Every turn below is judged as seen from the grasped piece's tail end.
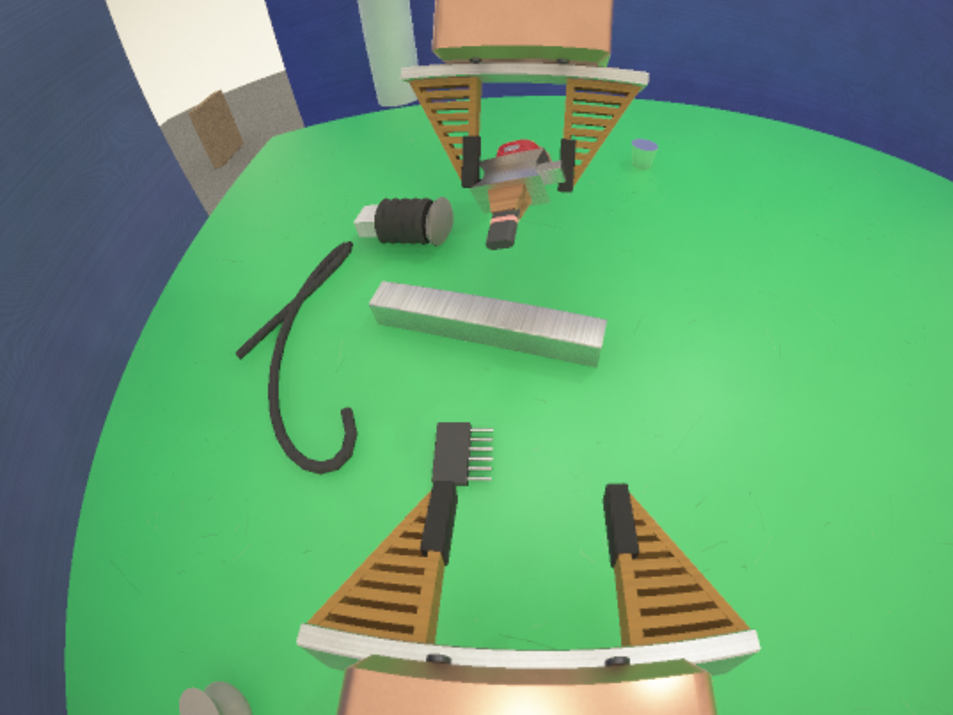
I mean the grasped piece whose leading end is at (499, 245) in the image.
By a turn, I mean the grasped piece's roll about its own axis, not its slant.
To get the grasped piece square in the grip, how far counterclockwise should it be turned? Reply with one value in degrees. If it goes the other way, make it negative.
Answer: 17.2
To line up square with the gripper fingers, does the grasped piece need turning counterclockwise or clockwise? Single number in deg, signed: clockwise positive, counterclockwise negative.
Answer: -17.2
